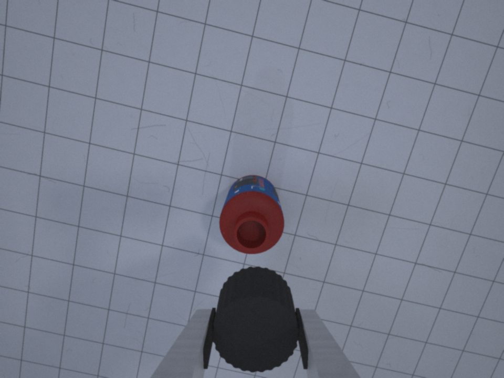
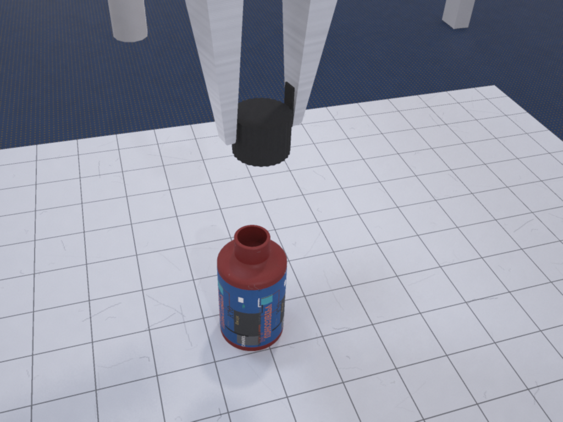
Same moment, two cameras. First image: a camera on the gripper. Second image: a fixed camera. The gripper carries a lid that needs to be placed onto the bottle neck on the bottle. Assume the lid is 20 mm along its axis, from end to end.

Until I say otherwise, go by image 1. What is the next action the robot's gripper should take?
Shift the lid 2.5 mm left and 4.1 mm towards the camera. Then slide it straight on.
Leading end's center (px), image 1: [255, 300]
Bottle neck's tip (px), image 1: [251, 234]
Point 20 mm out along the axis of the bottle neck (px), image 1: [250, 249]
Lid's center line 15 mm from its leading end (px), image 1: [255, 325]
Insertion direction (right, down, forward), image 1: [0.00, -0.21, 0.98]
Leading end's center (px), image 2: [261, 149]
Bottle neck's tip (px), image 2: [252, 236]
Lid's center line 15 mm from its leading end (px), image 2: [261, 122]
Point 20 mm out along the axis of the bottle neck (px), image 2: [252, 208]
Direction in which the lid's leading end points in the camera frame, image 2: [-0.04, 0.76, 0.65]
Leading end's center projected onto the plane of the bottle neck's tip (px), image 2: [259, 239]
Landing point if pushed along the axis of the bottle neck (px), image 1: [255, 241]
